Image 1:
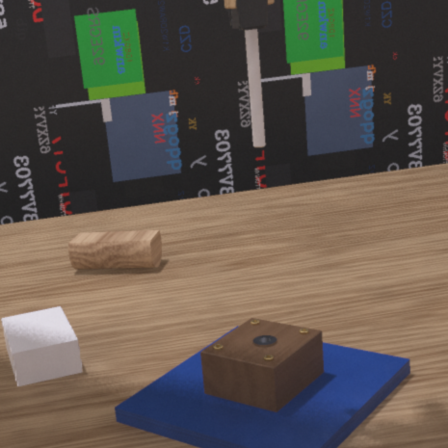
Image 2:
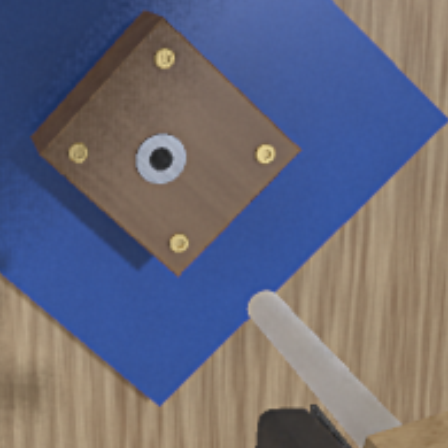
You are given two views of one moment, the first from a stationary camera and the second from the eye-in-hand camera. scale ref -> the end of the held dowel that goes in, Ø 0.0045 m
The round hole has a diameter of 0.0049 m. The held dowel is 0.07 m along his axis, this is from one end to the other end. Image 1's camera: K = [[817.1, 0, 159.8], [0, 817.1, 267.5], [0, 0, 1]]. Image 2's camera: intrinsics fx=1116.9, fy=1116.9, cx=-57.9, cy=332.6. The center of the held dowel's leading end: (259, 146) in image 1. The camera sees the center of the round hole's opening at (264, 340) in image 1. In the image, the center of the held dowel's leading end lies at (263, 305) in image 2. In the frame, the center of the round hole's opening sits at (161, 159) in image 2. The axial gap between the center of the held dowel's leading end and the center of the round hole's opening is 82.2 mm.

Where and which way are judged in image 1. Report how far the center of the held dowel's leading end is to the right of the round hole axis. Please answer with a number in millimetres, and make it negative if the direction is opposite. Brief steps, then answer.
Tip at (259, 146), round hole at (264, 340)
Gap along the axis ≈ 82.2 mm
Pushed straight in, it lands at (273, 341)
Its miss has a component of 8.4 px right
Scale that way ≈ 2.41 px/mm
Offset = 8.4 / 2.41 = 3.5 mm
=> 3.5
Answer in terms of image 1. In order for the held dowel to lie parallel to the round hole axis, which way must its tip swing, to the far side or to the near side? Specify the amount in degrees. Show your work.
If it were straight, the held dowel would be seen about 79° from end-on
It's seen about 79° from end-on
Its rear end leans 79 - 79 = 0°
=> 0°
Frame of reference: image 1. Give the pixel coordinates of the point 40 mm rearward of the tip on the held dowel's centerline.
(251, 39)
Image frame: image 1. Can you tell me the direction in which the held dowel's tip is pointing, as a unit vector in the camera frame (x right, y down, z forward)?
[0.11, 0.94, 0.32]
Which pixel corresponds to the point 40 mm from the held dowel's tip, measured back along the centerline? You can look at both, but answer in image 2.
(380, 435)
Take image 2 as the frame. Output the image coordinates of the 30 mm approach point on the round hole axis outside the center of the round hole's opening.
(195, 193)
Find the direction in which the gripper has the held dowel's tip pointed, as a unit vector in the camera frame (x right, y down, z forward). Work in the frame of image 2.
[-0.02, -0.35, 0.94]
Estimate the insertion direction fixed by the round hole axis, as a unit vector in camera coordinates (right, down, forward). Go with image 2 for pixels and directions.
[-0.02, -0.35, 0.94]
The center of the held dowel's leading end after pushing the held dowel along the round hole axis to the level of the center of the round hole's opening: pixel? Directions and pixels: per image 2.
(145, 174)
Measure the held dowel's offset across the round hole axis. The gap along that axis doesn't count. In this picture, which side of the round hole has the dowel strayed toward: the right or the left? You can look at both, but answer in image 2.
It has strayed toward the left.
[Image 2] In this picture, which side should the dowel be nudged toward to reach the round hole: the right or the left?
It should be nudged toward the right.
